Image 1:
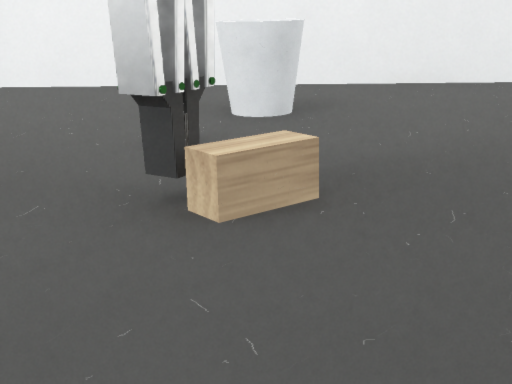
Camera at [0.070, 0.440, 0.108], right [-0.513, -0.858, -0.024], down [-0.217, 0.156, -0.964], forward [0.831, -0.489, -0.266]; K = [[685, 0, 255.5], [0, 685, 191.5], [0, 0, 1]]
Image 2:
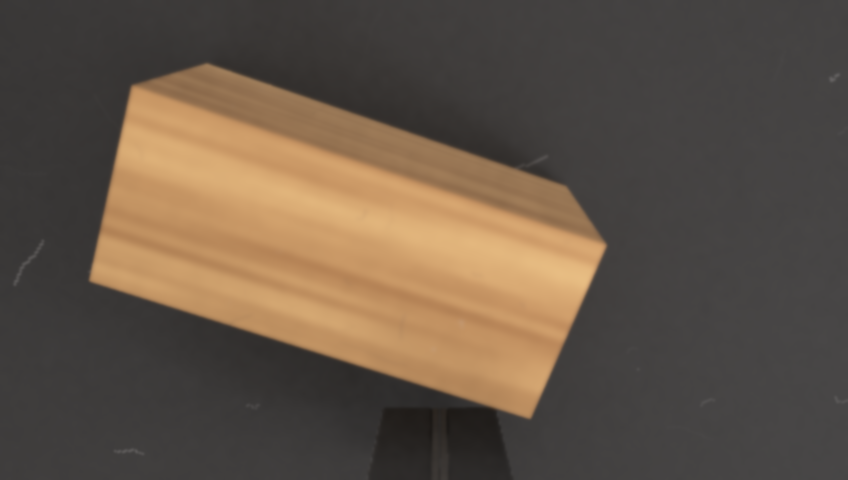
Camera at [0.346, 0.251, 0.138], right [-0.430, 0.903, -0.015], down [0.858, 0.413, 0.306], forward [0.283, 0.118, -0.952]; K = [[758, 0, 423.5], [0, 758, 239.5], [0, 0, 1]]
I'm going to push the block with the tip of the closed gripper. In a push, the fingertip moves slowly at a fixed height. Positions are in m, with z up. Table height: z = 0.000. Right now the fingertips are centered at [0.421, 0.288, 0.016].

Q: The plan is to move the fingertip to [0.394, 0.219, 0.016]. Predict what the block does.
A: It slides, and turns clockwise by about 20° (seen from above).

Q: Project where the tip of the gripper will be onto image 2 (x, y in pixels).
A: [139, 178]

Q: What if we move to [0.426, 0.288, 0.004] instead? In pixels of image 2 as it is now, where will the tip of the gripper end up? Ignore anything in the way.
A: [428, 447]

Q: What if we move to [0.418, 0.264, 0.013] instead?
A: [331, 390]
